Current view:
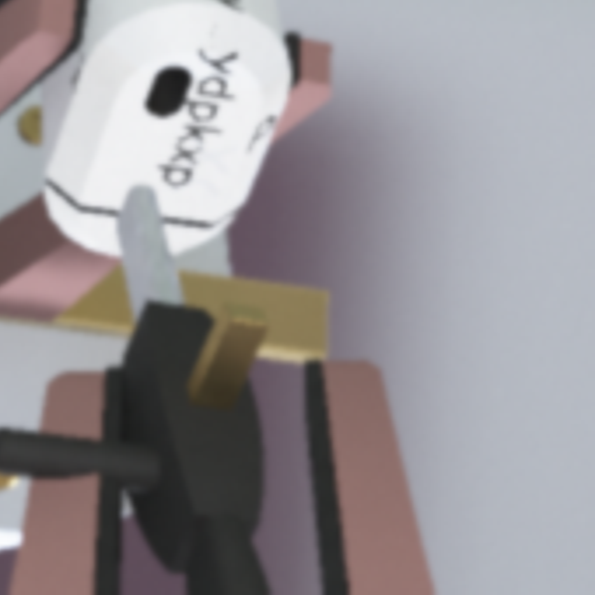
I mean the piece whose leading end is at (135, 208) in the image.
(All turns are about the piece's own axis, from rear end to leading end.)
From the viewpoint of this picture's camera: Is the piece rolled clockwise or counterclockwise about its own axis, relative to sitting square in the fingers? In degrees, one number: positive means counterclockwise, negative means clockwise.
-22
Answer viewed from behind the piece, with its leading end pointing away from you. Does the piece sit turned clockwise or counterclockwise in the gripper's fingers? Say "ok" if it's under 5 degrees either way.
Clockwise
